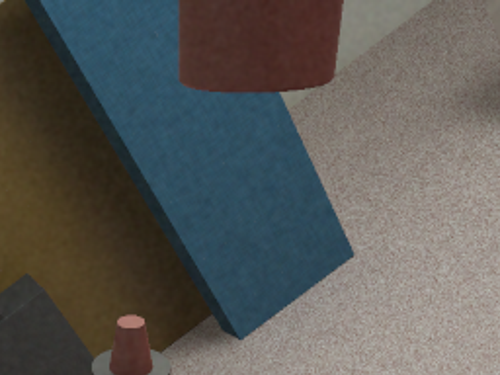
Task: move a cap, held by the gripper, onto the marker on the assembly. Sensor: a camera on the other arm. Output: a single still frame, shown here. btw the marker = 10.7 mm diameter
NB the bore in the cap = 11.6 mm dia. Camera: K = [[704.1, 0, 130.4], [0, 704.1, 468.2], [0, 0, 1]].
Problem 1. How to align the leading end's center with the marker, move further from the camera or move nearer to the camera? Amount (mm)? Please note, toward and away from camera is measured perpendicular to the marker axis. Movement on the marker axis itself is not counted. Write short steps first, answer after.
Leading end at (255, 80), marker at (131, 321)
Gap along the axis ≈ 25.5 mm
Pushed straight on, it lands at (229, 332)
Its miss has a component of 6.4 px nearer to the camera
Scale that way ≈ 4.19 px/mm
Offset = 6.4 / 4.19 = 1.5 mm
Answer: further, 1.5 mm
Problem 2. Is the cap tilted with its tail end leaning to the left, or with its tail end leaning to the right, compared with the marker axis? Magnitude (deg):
left, 2 degrees
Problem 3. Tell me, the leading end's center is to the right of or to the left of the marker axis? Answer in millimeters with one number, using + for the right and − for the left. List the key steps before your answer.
Leading end at (255, 80), marker at (131, 321)
Gap along the axis ≈ 25.5 mm
Pushed straight on, it lands at (229, 332)
Its miss has a component of 98.8 px to the right
Scale that way ≈ 8.7 px/mm
Offset = 98.8 / 8.7 = 11.4 mm
Answer: 11.4
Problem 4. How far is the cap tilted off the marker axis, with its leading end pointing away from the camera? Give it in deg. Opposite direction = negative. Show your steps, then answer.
If it were straight, the cap would be seen about 79° from end-on
It's seen about 82° from end-on
Its tail end leans 82 - 79 = 3° further from the camera, so its leading end points nearer to the camera
Answer: -3
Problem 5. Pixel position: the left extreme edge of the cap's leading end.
(178, 82)
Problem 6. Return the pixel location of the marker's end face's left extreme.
(117, 321)
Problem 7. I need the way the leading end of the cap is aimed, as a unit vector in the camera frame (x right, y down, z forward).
[0.04, 0.80, 0.59]
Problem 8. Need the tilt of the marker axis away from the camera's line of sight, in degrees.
62 degrees
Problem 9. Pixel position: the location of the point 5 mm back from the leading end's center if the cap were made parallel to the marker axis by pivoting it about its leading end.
(261, 15)
